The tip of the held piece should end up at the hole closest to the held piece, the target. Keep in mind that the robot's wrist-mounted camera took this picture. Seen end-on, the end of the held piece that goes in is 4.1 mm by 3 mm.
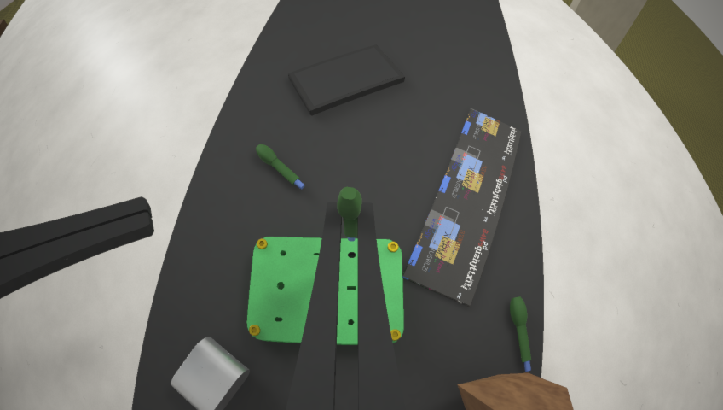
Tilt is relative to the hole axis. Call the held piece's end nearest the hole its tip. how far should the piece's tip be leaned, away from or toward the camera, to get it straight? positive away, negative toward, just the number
+2°

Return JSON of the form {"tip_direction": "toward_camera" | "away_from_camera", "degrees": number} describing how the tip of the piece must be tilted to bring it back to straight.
{"tip_direction": "away_from_camera", "degrees": 2}

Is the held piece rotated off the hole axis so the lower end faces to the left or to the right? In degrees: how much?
right, 1 degree

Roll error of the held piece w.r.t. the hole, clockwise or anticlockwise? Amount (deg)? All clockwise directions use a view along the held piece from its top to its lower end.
Can't tell exactly from this view: probably between 22 degrees clockwise and 15 degrees anticlockwise. A closer look or another angle would help.

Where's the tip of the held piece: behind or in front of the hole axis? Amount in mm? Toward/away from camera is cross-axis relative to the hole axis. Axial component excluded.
behind, 1 mm

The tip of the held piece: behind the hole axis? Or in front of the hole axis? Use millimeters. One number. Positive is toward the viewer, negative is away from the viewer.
-1

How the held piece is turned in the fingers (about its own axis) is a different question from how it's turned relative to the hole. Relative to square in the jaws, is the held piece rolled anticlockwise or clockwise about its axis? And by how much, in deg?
Hard to tell from this view: somewhere between 38 degrees clockwise and 1 degree clockwise. A closer look or another angle would help.

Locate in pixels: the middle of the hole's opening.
x=351, y=254

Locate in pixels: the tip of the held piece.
x=351, y=238

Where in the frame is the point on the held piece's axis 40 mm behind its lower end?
x=349, y=204

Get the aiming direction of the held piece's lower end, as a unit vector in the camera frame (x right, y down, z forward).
[-0.01, 0.46, 0.89]

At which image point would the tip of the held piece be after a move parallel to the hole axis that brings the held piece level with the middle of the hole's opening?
x=351, y=253

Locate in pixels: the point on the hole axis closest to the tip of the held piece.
x=351, y=240
